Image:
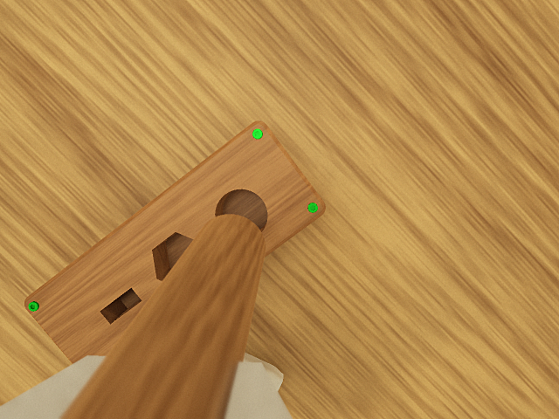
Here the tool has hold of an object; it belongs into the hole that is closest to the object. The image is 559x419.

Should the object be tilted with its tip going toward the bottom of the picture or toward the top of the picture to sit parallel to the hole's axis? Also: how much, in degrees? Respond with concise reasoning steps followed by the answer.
Tip at (231, 245)
50 mm back along its center line: (196, 323)
If it were straight, that would be at (197, 294)
The difference has a component of 30.6 px toward the bottom of the picture
At about 4.42 px/mm, that's 30.6 / 4.42 = 6.9 mm
Its rear end leans asin(6.9 / 50) = 8° that way, so its tip points toward the top of the picture
So: 8° down
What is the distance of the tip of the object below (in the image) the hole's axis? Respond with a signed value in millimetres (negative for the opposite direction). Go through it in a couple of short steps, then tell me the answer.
Tip at (231, 245), hole at (241, 215)
Gap along the axis ≈ 43.0 mm
Pushed straight in, it lands at (246, 225)
Its miss has a component of 10.3 px toward the bottom of the picture
Scale that way ≈ 2.23 px/mm
Offset = 10.3 / 2.23 = 4.6 mm
So: 4.6
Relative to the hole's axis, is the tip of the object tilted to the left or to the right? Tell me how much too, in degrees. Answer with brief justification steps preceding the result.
Tip at (231, 245)
50 mm back along its center line: (196, 323)
If it were straight, that would be at (197, 294)
The difference has a component of 1.7 px to the left
At about 4.57 px/mm, that's 1.7 / 4.57 = 0.4 mm
Its rear end leans asin(0.4 / 50) = 0° that way
So: 0°
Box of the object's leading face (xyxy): [201, 216, 261, 273]
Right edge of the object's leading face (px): (261, 246)
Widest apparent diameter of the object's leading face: 60 px
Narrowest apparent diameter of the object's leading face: 56 px
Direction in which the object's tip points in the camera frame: [0.03, -0.26, 0.97]
